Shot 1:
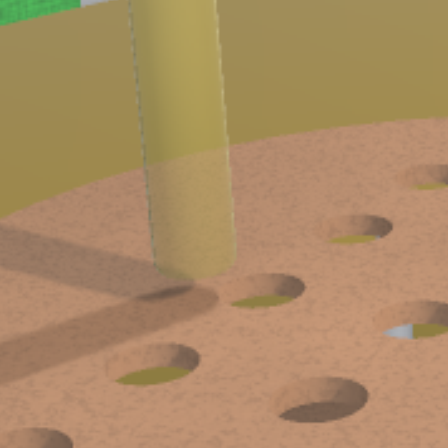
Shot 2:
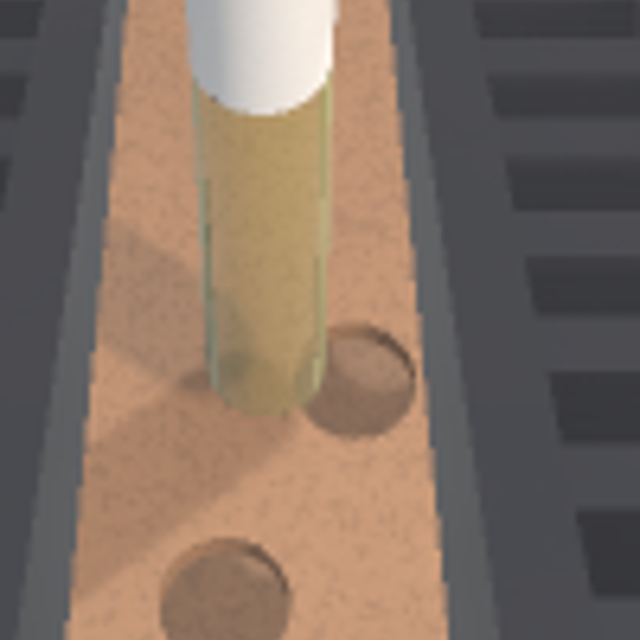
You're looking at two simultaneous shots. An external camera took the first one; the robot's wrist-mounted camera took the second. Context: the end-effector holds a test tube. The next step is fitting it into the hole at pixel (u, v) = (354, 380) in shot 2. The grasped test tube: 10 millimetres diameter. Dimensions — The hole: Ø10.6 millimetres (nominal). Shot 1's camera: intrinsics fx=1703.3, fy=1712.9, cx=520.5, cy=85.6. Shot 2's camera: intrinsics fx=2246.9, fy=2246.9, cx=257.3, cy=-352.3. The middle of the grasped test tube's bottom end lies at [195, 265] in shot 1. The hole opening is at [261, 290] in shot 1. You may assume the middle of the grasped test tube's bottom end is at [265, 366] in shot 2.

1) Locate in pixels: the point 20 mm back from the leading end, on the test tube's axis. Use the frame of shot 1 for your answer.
[181, 106]
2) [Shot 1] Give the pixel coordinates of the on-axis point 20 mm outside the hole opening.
[250, 133]
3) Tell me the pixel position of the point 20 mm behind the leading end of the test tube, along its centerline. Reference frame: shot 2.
[264, 242]
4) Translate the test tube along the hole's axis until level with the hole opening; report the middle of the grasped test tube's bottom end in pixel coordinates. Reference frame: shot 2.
[265, 387]
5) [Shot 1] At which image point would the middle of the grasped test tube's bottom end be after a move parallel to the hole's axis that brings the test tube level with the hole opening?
[198, 295]
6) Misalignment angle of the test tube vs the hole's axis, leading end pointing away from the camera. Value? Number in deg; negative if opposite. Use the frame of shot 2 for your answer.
-1
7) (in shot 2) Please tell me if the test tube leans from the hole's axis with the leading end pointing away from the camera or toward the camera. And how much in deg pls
1° toward
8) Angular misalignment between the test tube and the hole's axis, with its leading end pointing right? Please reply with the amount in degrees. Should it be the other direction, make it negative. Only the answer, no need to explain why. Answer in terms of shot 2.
0
